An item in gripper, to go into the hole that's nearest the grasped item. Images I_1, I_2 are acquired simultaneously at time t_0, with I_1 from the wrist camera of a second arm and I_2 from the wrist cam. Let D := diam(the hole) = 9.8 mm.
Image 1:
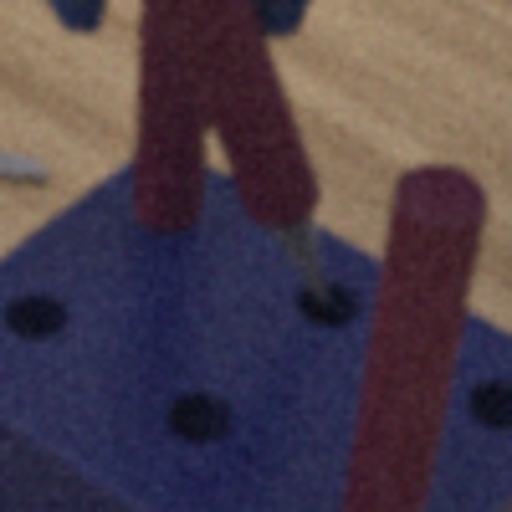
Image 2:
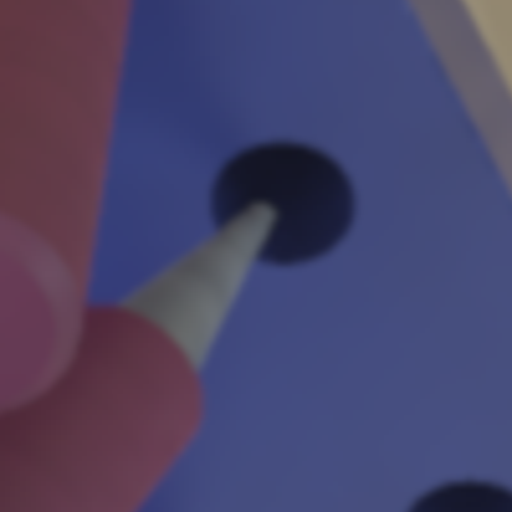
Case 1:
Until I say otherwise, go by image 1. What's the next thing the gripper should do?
Tilt the item's tail end 17.6° to the right and 11.0° away from the viewer, pivoting on its leading end. Shift the item 0.11 cm to the right. Then slide it straight in.
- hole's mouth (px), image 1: [328, 304]
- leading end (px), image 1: [321, 298]
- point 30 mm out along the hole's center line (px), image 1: [350, 145]
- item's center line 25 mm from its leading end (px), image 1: [279, 188]
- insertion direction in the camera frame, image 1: [-0.02, 0.61, 0.79]
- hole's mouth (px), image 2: [282, 204]
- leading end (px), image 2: [262, 214]
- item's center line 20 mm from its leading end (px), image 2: [140, 358]
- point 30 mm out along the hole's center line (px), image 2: [278, 461]
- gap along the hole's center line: 0.16 cm
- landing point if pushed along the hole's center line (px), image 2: [262, 202]
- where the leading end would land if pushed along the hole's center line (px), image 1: [320, 306]
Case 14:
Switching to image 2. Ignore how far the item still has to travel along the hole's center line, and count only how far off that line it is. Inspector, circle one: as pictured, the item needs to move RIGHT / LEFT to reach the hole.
Right
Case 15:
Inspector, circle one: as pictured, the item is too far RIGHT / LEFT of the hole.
Left
